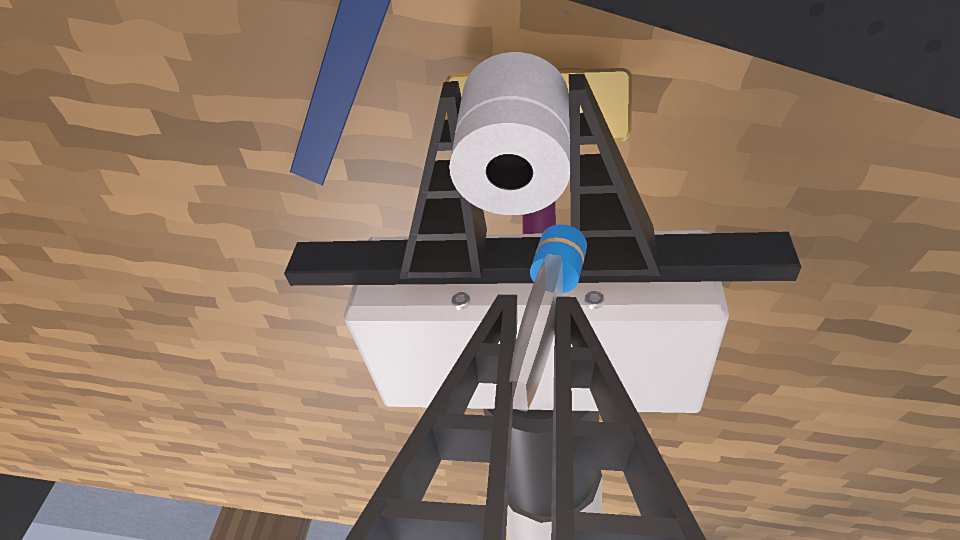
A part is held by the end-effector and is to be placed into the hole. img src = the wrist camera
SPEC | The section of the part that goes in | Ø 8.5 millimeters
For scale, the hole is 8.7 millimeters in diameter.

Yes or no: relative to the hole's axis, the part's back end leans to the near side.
Yes

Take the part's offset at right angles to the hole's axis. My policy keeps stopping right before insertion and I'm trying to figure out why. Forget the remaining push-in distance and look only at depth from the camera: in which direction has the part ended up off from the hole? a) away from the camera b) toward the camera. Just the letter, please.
a

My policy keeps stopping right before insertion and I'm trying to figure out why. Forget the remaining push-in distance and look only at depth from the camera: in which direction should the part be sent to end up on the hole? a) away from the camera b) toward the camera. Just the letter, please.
b

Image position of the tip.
(564, 241)

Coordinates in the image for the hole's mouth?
(509, 172)

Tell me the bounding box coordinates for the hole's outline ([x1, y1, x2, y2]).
[486, 154, 532, 189]

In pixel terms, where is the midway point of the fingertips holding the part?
(536, 306)

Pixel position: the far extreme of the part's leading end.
(562, 257)

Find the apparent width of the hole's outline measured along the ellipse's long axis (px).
46

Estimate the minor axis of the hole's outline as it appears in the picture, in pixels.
35

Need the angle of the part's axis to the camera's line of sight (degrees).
43

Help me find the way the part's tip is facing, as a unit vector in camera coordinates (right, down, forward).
[0.28, -0.69, 0.67]

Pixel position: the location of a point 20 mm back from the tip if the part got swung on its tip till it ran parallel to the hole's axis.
(564, 333)

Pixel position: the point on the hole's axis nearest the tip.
(505, 220)

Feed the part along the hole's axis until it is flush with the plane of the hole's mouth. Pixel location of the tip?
(564, 193)
